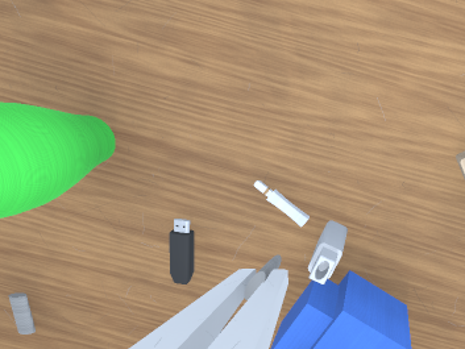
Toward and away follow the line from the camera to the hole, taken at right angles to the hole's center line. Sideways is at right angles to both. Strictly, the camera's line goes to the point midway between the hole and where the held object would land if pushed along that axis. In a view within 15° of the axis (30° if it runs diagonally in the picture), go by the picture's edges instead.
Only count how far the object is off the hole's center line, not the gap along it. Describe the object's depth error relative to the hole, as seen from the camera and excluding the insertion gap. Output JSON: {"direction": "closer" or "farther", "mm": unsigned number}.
{"direction": "closer", "mm": 10}
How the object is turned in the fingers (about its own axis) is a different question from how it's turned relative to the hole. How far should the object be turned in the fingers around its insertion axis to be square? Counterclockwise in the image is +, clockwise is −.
31°
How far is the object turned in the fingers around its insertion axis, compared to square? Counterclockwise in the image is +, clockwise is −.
-31°
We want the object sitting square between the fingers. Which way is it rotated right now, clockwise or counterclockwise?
Right now it's rotated clockwise, by 31°.
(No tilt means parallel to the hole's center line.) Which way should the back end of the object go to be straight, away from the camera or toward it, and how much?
Away from the camera, 18 degrees.
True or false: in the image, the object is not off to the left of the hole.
False
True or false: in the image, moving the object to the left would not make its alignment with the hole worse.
False
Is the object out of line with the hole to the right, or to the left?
left
